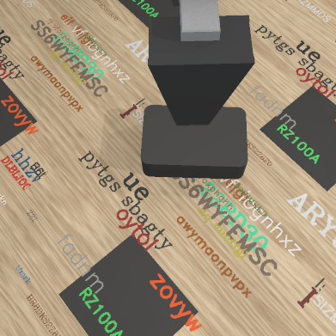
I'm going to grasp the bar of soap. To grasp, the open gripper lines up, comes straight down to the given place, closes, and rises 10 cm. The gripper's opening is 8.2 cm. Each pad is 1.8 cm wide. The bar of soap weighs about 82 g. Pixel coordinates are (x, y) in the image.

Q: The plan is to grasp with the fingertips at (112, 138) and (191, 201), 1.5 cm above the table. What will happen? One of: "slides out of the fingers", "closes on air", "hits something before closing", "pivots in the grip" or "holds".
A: slides out of the fingers
